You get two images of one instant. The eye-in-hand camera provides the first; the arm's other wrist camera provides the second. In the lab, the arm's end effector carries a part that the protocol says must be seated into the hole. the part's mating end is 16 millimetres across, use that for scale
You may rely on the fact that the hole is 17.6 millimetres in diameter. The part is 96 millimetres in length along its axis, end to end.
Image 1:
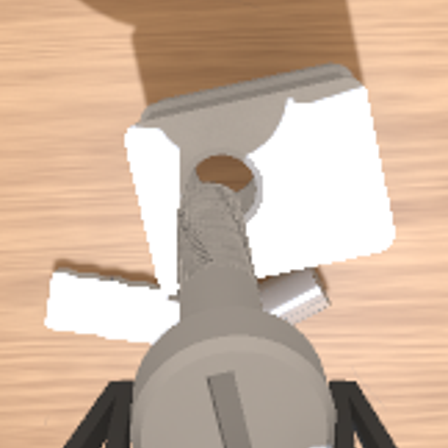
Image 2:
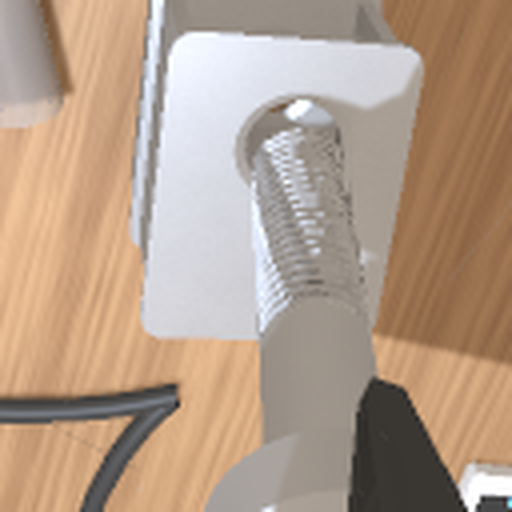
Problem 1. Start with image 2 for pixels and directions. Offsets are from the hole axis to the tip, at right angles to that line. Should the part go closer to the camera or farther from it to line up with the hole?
Farther
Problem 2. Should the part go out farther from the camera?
Yes
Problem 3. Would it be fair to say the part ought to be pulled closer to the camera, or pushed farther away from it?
pushed
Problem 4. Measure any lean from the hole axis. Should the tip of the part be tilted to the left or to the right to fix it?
The tip should be tilted to the left.
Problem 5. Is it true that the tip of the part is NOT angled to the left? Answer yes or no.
yes
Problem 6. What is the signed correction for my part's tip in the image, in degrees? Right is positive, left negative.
-8°
